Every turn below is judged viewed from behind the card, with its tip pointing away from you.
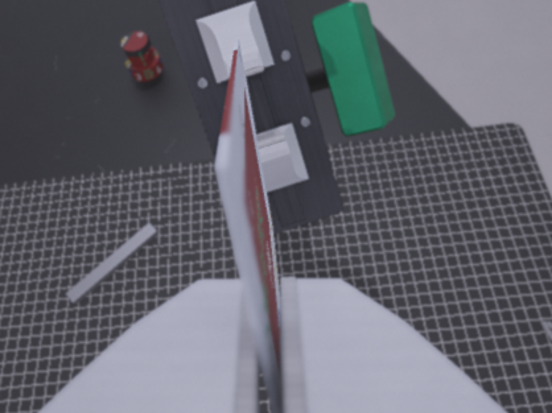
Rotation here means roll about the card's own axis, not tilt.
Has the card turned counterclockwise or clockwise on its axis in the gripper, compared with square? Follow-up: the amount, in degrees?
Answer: Counterclockwise, 8.7°
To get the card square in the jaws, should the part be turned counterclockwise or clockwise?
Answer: Clockwise
